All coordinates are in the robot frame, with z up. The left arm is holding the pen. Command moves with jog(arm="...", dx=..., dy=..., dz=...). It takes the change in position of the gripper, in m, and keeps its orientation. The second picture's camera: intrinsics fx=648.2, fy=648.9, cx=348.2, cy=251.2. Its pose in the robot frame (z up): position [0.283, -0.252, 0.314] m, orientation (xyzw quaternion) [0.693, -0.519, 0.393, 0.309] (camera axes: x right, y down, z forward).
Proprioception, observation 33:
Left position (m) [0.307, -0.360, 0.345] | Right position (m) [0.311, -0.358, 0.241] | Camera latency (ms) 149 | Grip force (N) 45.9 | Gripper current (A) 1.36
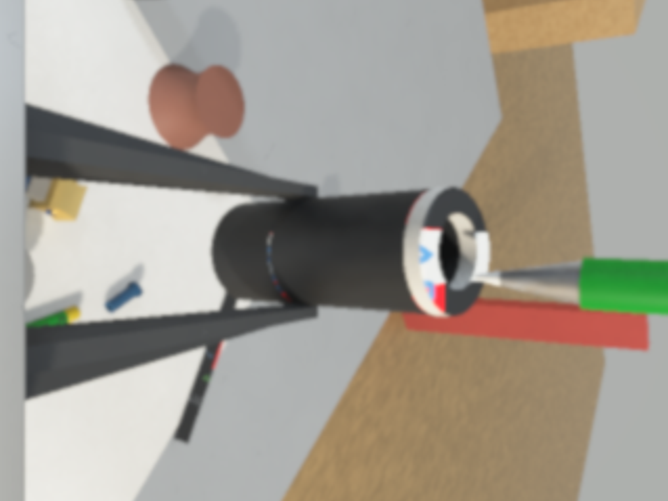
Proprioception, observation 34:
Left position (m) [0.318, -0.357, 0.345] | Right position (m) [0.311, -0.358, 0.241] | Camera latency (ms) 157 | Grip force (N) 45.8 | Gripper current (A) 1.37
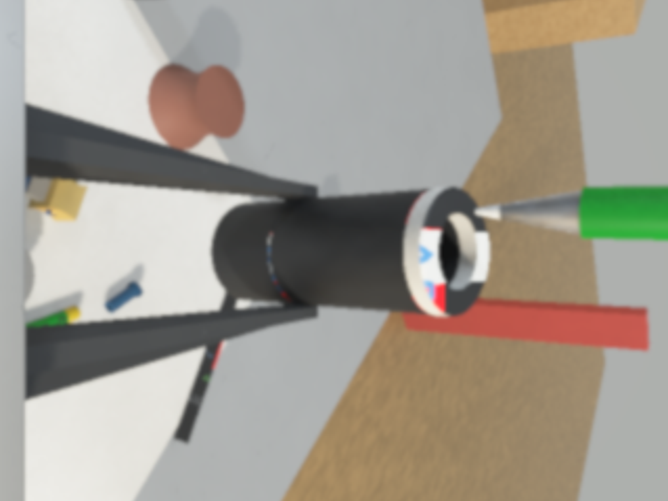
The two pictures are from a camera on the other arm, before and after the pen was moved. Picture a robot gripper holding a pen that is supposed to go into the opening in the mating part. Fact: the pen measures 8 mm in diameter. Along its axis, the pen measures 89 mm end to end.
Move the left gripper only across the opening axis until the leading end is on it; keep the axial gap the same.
jog(arm="left", dx=-0.007, dy=0.000, dz=0.000)
